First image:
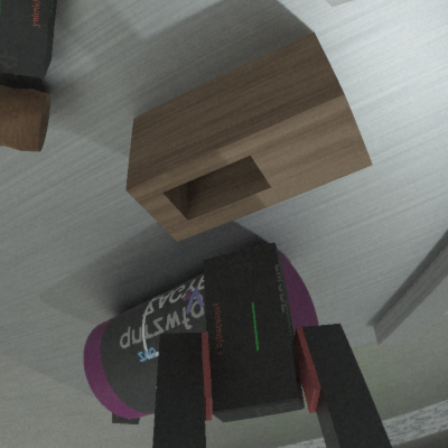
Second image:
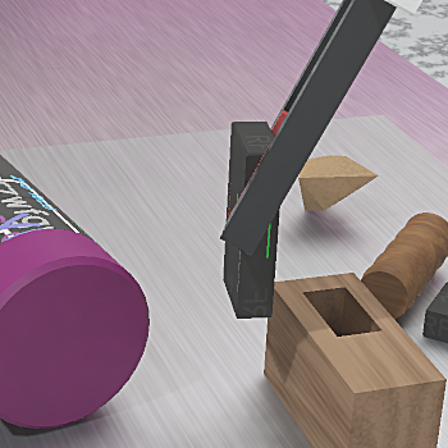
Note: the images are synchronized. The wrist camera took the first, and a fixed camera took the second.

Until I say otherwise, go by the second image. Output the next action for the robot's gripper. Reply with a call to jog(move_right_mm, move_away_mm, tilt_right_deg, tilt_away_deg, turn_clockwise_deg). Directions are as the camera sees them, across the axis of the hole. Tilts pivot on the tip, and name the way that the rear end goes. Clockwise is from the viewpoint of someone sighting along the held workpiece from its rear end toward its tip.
jog(31.0, 6.6, 0, 0, -9)
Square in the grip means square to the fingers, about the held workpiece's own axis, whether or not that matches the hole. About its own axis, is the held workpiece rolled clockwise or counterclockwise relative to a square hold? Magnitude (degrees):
20° counterclockwise
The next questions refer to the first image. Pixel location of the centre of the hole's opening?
x=217, y=190
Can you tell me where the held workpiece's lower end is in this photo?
x=242, y=258
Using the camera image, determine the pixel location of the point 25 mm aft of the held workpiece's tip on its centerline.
x=249, y=320
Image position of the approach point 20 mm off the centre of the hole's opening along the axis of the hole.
x=221, y=240
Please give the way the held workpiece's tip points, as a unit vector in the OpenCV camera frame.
[-0.02, -0.71, 0.71]
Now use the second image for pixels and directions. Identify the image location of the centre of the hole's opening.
x=341, y=311
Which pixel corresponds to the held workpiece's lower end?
x=246, y=299
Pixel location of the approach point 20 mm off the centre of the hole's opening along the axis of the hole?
x=346, y=256
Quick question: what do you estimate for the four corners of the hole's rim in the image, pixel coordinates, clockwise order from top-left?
x=302, y=292, x=345, y=287, x=382, y=330, x=337, y=336
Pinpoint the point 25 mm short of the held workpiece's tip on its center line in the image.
x=251, y=229
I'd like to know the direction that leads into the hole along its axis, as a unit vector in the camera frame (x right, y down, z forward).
[-0.06, 0.87, 0.48]
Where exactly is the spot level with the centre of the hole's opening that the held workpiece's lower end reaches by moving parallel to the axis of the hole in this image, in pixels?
x=246, y=313
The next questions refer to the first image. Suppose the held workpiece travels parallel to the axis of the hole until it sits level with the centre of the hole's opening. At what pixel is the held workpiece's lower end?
x=241, y=247
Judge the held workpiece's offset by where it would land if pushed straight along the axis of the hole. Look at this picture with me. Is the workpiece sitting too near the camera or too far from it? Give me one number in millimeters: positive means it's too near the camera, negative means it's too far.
-31.0 mm
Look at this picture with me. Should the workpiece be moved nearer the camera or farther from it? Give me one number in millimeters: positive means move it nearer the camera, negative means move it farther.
+31.0 mm
